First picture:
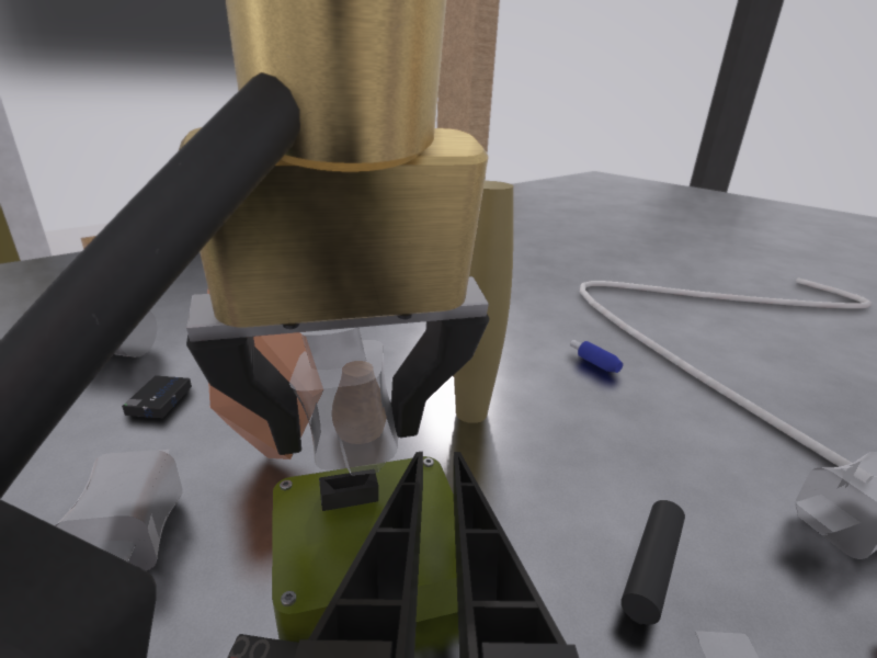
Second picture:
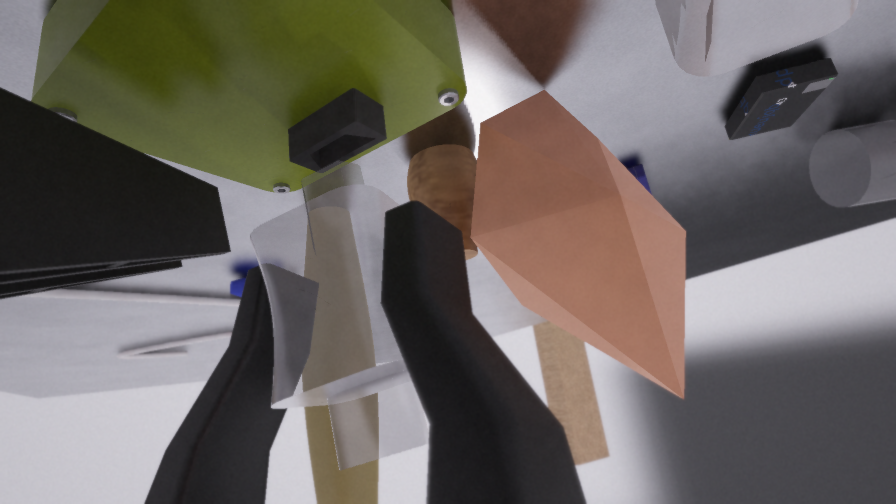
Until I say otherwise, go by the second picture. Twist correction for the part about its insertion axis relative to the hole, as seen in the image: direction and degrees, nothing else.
counterclockwise 14°
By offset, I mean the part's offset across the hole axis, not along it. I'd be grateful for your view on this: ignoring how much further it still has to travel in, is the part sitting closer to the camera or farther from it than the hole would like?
farther
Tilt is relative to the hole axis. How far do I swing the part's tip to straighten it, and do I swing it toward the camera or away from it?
7°, toward the camera
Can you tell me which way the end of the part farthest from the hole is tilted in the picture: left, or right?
Right
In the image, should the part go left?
No
